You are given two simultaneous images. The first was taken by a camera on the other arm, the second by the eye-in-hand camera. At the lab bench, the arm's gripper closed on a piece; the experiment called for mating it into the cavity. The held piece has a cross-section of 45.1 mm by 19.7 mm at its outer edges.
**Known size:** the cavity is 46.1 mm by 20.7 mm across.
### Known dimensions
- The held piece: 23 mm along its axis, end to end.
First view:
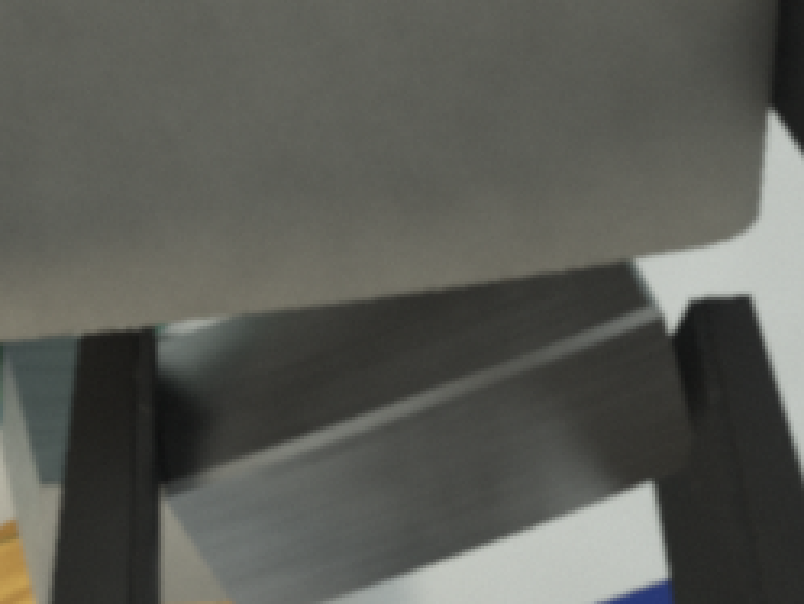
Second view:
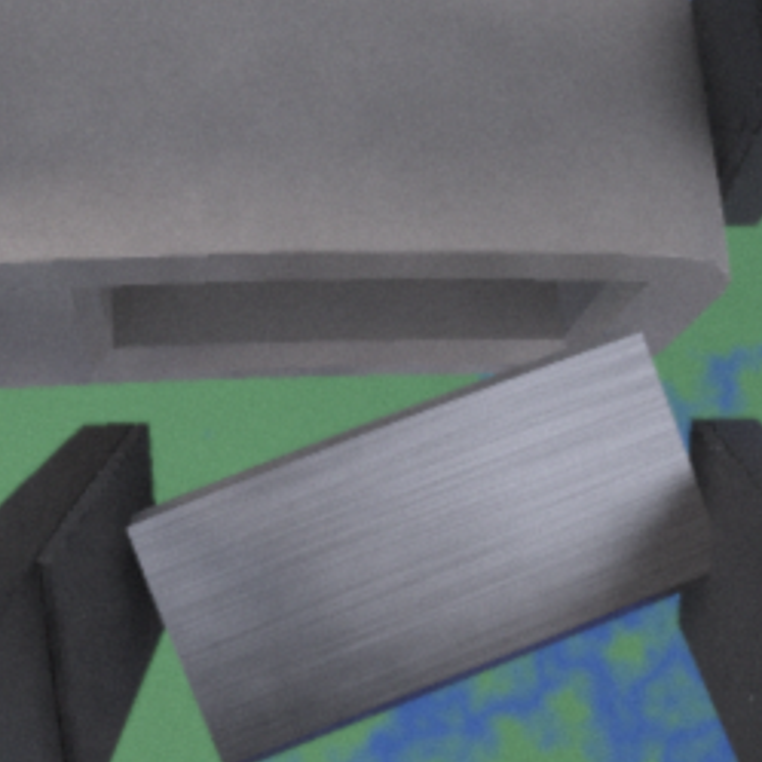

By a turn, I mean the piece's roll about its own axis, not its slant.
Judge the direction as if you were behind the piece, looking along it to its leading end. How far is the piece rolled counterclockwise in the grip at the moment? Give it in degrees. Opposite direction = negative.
-7
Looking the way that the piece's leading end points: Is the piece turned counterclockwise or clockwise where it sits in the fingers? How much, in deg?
7 deg clockwise
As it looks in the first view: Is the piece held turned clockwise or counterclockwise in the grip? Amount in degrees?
7 deg counterclockwise
